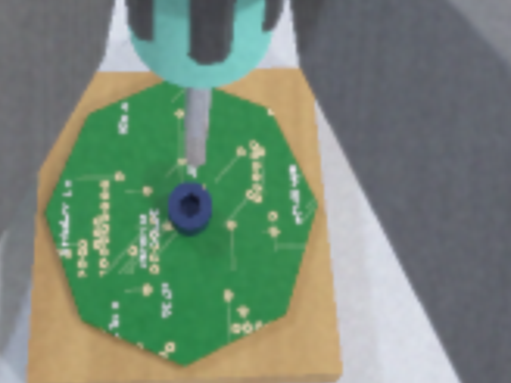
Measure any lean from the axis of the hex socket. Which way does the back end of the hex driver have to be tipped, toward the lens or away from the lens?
Toward the lens

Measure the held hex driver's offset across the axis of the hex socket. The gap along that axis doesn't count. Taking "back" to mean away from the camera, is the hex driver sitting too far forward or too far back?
too far forward
